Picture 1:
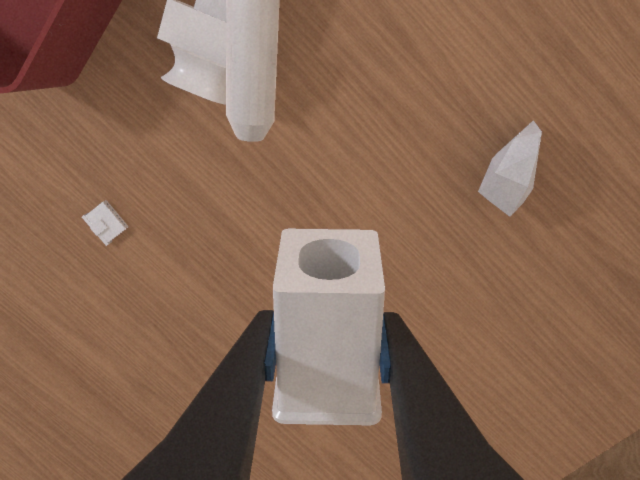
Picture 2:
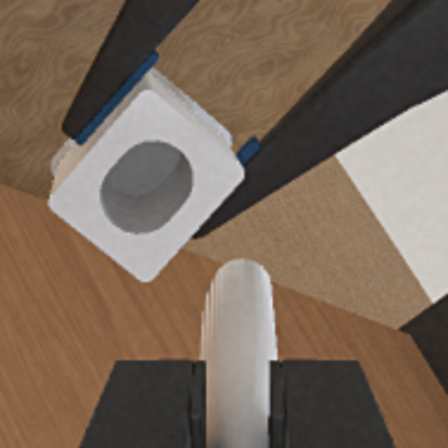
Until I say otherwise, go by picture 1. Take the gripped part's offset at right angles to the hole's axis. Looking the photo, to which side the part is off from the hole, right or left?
Left
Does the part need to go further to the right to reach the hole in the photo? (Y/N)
Y
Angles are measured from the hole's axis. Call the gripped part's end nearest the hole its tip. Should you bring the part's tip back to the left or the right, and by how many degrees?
The right, 4°
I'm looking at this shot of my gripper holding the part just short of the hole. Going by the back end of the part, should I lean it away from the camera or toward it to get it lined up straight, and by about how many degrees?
Toward the camera, 4°
